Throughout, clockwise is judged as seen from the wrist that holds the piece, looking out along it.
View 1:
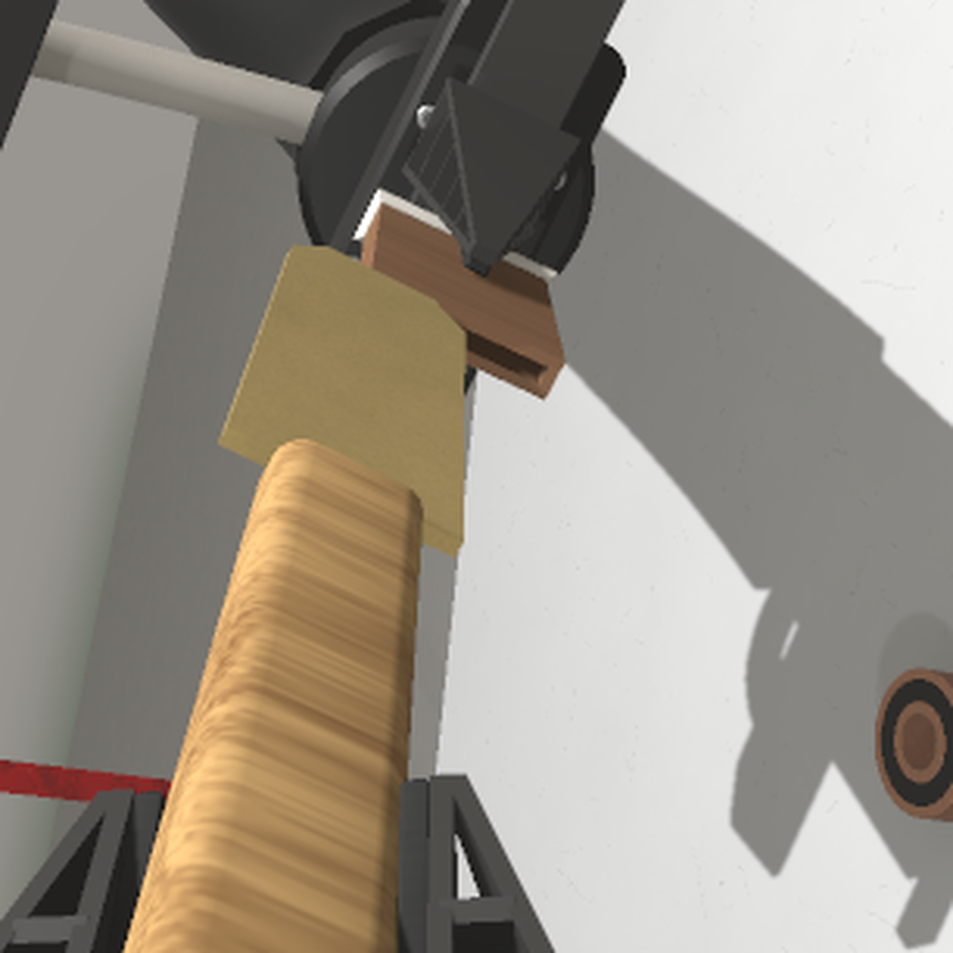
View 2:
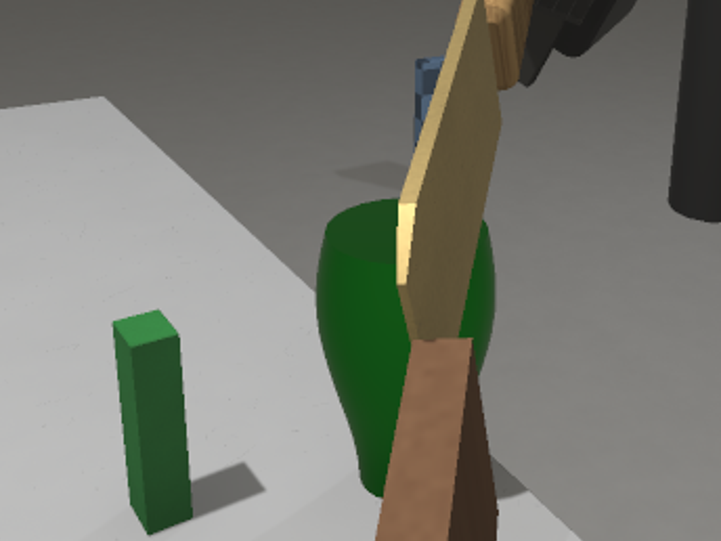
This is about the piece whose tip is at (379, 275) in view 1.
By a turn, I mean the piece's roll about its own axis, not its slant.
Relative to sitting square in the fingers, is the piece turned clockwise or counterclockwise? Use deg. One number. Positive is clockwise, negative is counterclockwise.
31
